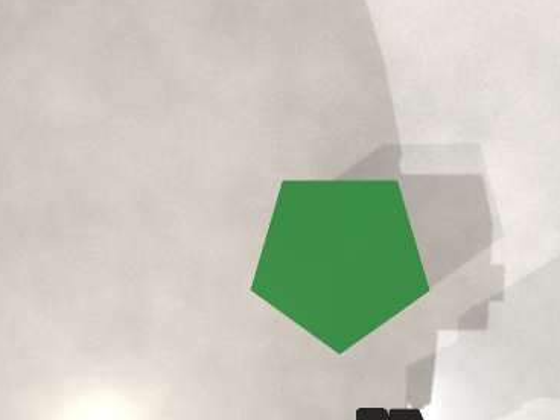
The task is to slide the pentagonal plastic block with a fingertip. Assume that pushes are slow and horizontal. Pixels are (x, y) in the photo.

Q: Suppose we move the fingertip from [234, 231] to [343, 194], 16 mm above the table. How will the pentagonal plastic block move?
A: It slides, and turns clockwise by about 30° (seen from above).
